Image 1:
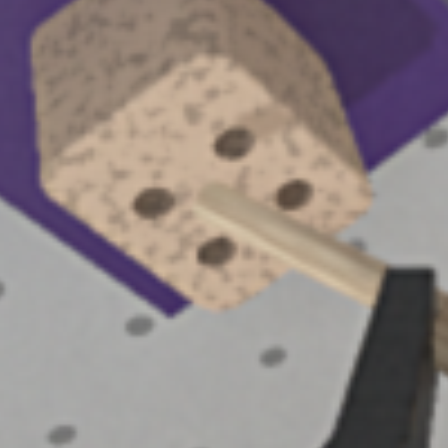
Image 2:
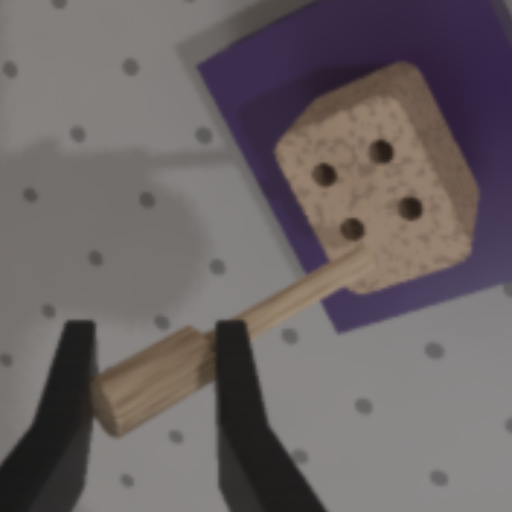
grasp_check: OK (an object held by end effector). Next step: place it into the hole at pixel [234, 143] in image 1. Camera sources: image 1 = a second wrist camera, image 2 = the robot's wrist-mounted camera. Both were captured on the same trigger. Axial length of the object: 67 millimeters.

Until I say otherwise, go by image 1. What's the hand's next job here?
Swing the object's rear end 32° to the left and 7° further from the camera, pivoting on its tip. Move the object 5 mm to the right and 1 mm further from the camera. Then slide it straight in.

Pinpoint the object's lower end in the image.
[210, 201]

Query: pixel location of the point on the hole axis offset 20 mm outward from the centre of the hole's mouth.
[259, 239]

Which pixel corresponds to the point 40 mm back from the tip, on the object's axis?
[427, 309]

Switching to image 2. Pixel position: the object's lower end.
[365, 257]

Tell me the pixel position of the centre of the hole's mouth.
[352, 229]

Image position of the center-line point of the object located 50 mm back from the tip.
[180, 364]

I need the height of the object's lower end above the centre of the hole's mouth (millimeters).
11 mm

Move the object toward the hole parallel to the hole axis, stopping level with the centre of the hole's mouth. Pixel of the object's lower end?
[374, 236]

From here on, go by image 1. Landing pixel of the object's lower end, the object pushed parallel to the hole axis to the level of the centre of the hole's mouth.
[198, 148]

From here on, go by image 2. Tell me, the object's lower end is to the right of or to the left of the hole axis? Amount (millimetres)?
Right, 5 mm
